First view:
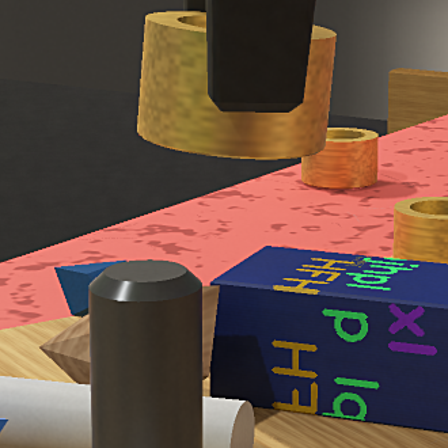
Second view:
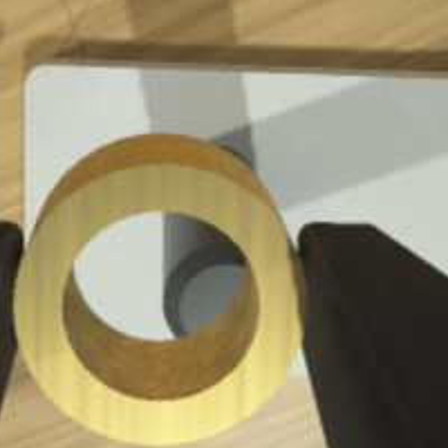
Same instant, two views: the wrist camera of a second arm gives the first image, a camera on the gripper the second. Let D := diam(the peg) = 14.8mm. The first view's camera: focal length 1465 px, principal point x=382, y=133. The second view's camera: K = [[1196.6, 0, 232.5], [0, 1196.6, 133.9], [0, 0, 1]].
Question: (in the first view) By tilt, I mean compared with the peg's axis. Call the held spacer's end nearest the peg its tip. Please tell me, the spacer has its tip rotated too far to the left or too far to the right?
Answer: Too far to the left.

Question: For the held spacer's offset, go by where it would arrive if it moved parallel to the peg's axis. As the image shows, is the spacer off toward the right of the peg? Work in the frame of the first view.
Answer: Yes

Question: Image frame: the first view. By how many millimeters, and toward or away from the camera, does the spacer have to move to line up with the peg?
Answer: 8.7 mm toward the camera.
